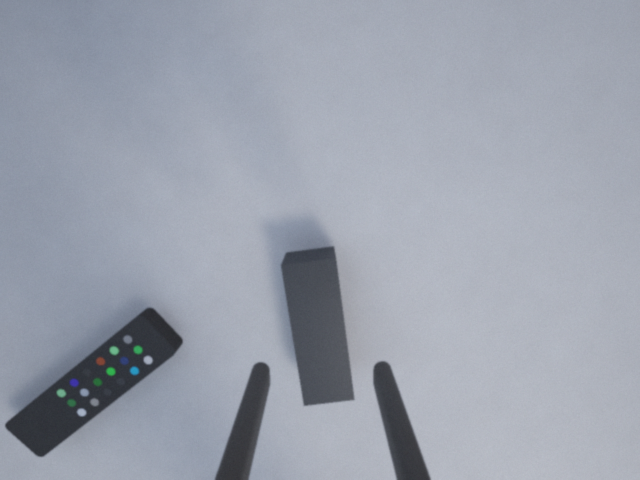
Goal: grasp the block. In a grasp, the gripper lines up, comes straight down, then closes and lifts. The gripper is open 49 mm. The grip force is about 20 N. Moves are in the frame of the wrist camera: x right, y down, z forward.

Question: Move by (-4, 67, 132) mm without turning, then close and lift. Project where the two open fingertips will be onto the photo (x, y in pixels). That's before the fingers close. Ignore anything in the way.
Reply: (287, 394) and (344, 393)

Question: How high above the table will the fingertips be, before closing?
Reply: 19 mm

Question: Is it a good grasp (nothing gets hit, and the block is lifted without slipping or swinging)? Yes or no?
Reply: No

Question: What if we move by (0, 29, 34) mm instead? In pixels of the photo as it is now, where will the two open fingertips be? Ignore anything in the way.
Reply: (278, 402) and (363, 401)

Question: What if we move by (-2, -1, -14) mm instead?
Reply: (262, 384) and (373, 383)

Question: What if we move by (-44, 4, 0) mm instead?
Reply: (178, 383) and (280, 382)

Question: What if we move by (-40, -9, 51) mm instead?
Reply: (217, 329) and (296, 329)
